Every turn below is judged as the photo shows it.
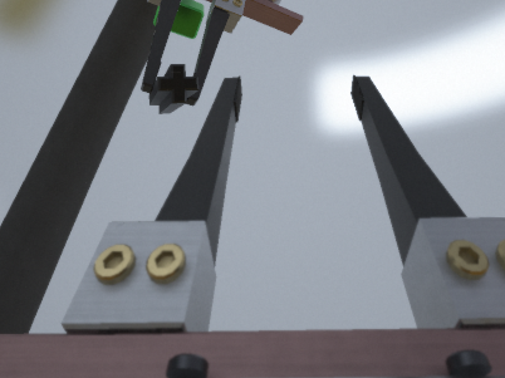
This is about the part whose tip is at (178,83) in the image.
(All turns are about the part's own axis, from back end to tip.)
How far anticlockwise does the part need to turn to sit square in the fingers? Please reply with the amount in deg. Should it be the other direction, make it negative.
-19
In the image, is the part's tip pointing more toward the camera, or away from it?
Toward
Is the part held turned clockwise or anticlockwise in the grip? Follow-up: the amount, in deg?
19 deg anticlockwise
